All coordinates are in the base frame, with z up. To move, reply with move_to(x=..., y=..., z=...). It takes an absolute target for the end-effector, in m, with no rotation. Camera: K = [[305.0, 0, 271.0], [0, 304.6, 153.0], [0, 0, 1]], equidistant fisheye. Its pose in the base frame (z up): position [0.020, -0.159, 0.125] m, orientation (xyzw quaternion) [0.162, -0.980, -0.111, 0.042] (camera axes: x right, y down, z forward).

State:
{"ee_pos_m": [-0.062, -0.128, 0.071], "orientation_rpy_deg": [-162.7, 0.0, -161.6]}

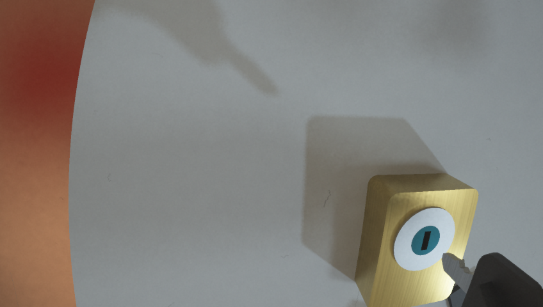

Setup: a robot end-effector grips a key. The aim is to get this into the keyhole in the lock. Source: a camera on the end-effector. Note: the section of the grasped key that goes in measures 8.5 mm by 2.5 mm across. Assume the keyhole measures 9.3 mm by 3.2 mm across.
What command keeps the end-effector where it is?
move_to(x=-0.062, y=-0.128, z=0.071)
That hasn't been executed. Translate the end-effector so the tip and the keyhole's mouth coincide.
move_to(x=-0.068, y=-0.124, z=0.050)
